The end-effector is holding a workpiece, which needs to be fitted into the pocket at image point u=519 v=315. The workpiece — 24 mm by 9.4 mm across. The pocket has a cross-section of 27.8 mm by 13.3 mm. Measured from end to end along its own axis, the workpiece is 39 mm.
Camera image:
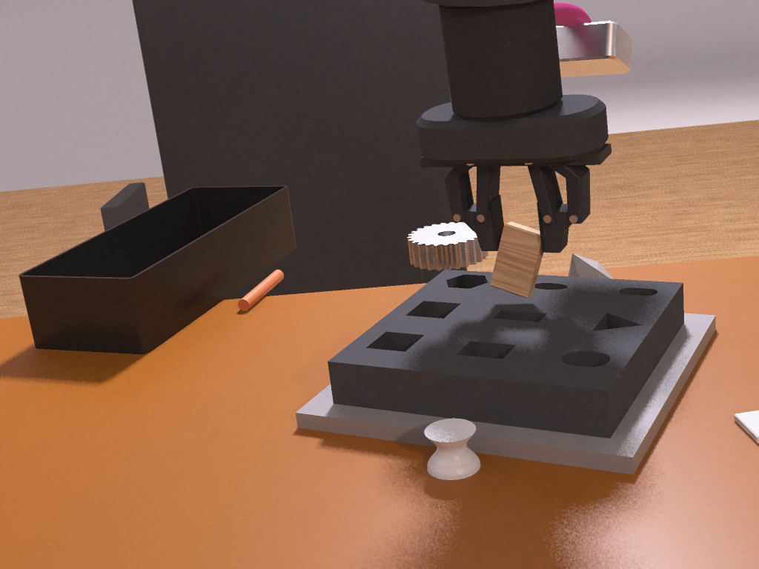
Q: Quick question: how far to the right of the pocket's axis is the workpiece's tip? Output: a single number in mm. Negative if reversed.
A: -3.9
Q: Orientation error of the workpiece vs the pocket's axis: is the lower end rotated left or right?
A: left
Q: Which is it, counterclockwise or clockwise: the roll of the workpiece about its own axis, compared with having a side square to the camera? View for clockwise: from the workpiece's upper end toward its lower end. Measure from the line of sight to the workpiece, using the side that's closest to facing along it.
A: clockwise
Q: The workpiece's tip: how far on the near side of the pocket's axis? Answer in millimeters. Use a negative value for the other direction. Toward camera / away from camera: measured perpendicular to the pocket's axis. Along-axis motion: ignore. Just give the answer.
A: -22.5
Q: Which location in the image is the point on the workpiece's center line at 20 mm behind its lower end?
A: [518, 259]
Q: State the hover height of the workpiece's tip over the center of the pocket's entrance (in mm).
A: 7.5
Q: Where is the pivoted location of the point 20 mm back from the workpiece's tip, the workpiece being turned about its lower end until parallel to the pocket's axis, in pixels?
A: [508, 258]
